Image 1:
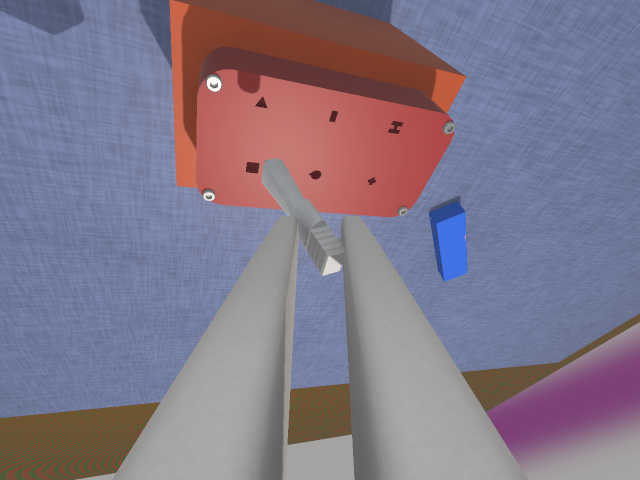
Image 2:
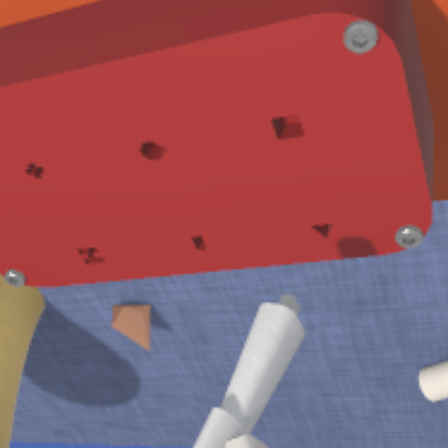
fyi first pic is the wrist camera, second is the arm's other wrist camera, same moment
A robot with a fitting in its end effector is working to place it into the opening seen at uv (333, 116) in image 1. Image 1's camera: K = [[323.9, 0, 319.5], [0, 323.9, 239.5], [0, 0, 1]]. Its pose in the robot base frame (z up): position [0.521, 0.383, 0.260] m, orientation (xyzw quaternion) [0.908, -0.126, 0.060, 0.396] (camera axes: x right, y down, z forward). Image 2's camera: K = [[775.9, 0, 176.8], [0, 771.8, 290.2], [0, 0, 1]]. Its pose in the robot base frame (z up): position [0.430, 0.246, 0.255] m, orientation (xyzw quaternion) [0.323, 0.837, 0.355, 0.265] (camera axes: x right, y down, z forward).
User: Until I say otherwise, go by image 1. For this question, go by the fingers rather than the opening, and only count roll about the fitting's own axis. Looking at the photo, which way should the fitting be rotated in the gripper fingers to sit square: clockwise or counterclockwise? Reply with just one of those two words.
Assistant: counterclockwise

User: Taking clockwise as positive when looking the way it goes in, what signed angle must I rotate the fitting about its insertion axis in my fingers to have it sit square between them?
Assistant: -12°

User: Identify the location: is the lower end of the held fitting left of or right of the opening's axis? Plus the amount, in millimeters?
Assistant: Left, 28.6 mm

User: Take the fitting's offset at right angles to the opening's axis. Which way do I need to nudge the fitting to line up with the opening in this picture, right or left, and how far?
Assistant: Right, 28.6 mm

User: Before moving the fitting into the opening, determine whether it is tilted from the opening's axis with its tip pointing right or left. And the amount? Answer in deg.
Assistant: Left, 14°

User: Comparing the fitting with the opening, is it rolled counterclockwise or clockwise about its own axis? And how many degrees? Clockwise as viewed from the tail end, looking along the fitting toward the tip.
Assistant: Counterclockwise, 4°

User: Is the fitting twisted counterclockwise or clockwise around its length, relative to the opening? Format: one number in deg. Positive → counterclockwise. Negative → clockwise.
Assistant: +4

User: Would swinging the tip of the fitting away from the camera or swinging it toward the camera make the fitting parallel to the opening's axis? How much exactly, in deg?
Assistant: Away, 7°
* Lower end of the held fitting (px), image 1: (267, 164)
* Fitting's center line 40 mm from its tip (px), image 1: (322, 246)
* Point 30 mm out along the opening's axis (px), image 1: (354, 155)
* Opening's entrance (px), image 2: (199, 243)
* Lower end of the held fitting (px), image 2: (292, 300)
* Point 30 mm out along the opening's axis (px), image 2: (170, 349)
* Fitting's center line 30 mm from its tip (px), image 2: (225, 440)
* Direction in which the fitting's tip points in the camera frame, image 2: [0.43, -0.77, 0.46]
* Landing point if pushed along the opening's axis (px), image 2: (308, 199)
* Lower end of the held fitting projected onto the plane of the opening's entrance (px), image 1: (260, 127)

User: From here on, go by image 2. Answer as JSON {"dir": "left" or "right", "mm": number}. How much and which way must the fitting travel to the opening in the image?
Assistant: {"dir": "left", "mm": 20.9}
